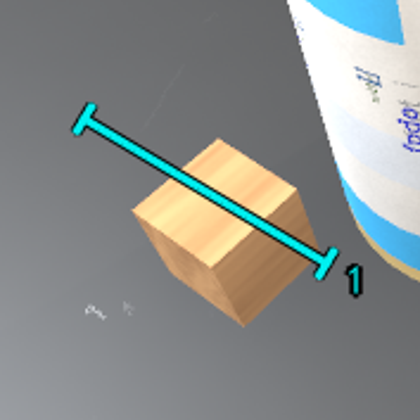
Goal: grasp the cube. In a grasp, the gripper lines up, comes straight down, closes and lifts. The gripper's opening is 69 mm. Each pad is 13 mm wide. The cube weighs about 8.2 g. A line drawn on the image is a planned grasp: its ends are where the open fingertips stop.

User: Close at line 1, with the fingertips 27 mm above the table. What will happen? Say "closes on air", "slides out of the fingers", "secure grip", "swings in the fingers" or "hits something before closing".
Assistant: closes on air
